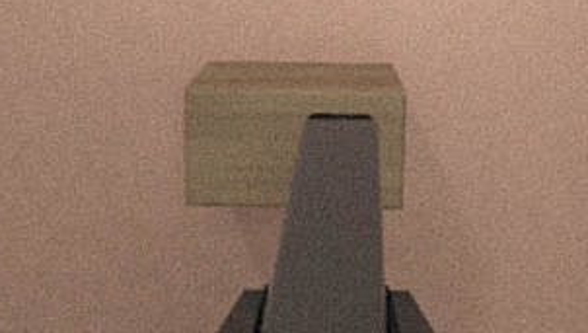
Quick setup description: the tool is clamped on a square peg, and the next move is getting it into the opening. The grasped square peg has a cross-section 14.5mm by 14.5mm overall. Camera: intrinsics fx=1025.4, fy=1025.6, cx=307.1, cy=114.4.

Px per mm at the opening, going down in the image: 4.3
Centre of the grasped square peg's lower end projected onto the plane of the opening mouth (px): (338, 118)
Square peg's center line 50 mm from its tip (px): (331, 274)
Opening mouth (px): (339, 145)
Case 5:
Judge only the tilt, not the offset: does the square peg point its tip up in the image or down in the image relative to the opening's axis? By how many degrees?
Up, 7°
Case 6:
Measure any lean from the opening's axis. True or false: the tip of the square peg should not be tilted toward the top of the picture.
True
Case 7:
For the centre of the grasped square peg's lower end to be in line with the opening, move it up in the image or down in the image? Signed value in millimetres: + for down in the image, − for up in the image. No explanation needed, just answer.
6
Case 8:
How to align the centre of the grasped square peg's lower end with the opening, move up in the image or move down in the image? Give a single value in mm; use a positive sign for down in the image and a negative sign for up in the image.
6
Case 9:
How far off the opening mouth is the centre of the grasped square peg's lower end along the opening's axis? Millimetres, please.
Can't tell exactly when looking along the axis: about 19 to 43 mm. A side view would settle it.
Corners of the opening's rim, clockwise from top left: (307, 113), (373, 114), (371, 178), (306, 177)
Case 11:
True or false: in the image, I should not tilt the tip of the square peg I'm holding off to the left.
False
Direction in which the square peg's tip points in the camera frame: [0.06, -0.30, 0.95]
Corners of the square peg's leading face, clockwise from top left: (301, 119), (379, 120), (378, 193), (301, 191)
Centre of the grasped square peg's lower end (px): (340, 156)
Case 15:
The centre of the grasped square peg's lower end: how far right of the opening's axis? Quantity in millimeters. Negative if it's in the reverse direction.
0
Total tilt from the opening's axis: 8°
